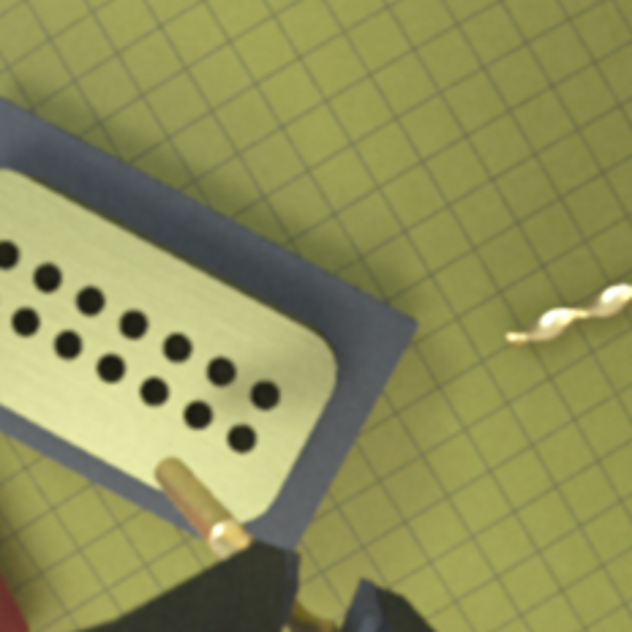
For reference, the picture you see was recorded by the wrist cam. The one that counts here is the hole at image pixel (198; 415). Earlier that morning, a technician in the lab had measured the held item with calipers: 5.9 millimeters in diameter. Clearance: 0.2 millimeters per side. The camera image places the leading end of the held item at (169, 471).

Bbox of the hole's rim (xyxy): [182, 399, 213, 431]
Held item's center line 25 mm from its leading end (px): (216, 524)
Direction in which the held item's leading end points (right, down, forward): [-0.48, -0.30, 0.82]
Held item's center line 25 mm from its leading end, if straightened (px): (148, 503)
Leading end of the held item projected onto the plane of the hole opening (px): (188, 441)

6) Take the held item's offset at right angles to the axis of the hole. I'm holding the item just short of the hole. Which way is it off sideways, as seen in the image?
Left.

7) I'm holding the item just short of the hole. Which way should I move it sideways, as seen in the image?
Right.

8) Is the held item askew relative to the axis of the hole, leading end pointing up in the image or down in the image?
Up

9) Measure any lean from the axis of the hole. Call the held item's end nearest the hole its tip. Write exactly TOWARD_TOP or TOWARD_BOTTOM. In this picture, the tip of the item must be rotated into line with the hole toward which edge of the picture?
TOWARD_BOTTOM

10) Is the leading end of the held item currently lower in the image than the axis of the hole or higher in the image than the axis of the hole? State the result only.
Lower

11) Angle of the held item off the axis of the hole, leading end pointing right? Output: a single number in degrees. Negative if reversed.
-24

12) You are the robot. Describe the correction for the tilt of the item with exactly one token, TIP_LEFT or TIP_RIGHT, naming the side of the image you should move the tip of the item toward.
TIP_RIGHT
